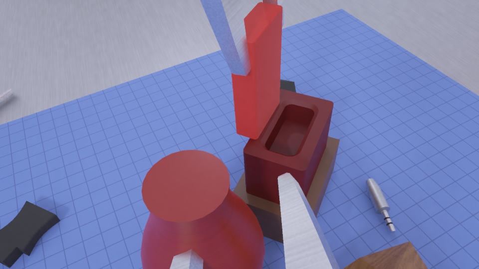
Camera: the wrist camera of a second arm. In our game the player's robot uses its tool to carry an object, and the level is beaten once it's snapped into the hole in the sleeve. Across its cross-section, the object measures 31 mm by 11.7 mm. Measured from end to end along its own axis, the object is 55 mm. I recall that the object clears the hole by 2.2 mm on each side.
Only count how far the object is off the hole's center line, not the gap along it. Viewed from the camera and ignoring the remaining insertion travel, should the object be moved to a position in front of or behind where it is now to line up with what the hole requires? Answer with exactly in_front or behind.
in_front
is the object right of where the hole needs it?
no
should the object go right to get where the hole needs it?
yes
